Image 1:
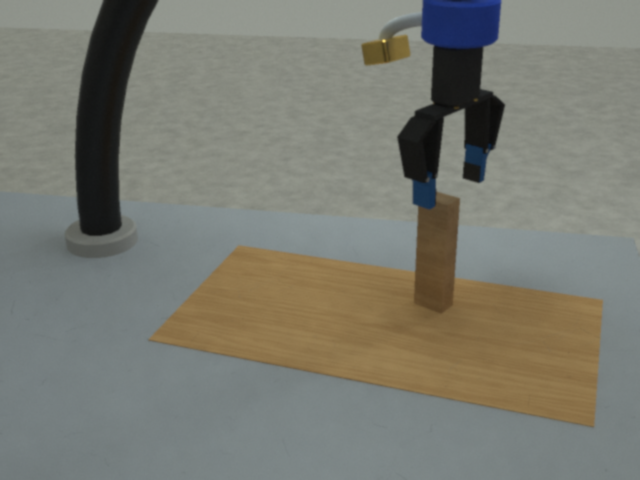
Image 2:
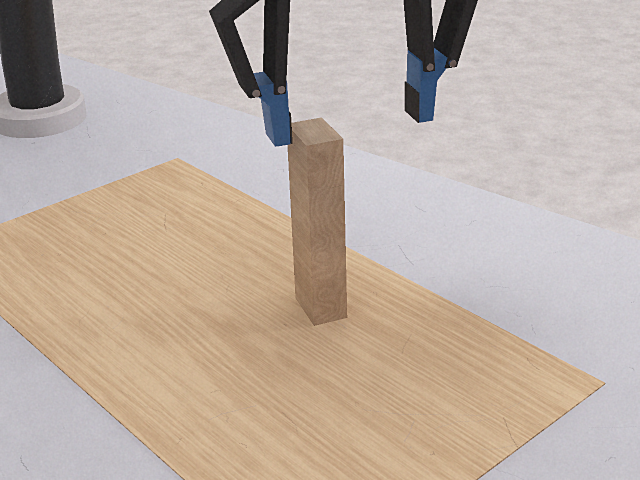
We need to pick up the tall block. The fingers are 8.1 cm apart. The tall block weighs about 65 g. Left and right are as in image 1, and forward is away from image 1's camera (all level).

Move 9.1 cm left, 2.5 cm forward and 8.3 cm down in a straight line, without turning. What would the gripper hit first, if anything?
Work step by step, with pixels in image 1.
Path of the gripper's tip: (449, 191) to (362, 251)
Height above the table: 12.6 cm to 4.3 cm
Nothing is in the way.
Answer: Nothing
